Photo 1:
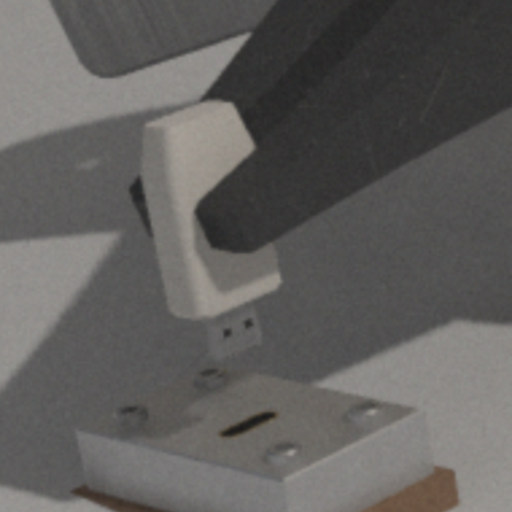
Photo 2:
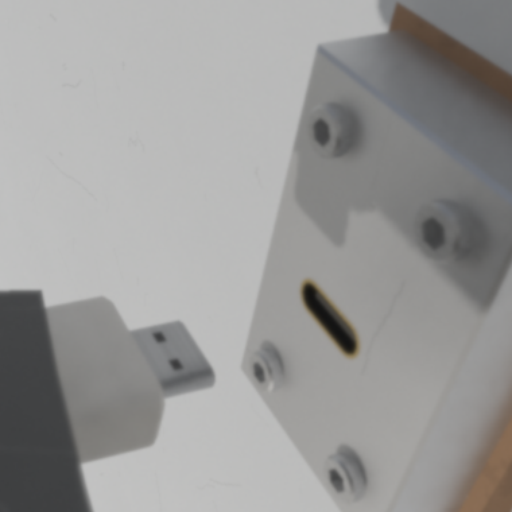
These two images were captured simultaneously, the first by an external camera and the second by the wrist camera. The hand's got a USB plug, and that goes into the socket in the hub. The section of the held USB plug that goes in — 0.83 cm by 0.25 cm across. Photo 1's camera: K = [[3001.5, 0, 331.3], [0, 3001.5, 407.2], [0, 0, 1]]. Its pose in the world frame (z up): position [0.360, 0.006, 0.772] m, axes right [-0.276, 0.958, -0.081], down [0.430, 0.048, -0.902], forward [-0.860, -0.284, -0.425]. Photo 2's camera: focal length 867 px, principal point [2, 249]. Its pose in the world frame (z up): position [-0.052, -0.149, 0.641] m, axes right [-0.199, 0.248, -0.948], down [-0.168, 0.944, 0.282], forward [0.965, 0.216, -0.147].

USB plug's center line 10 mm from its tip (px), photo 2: [101, 373]
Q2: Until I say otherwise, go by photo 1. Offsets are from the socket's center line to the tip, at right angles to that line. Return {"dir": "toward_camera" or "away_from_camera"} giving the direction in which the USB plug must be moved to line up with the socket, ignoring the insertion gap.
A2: {"dir": "away_from_camera"}
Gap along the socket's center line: 12.1 mm
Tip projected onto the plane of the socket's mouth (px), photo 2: [305, 325]
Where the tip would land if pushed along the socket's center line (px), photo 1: [252, 436]
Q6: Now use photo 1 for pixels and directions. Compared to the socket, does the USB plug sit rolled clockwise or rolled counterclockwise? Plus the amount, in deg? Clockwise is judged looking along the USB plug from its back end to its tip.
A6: Clockwise, 1 degree
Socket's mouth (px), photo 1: [248, 424]
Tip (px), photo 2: [196, 352]
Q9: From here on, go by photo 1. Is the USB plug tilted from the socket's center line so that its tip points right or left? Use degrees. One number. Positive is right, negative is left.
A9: 1
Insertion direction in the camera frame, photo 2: [0.96, -0.20, 0.22]
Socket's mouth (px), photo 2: [328, 317]
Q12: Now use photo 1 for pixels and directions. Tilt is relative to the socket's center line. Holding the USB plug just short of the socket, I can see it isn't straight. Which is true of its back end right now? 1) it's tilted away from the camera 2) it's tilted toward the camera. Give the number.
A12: 1
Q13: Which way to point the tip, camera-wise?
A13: Away from the camera.
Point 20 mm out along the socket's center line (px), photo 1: [223, 283]
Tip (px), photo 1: [236, 350]
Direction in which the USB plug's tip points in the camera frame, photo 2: [0.95, -0.17, 0.24]
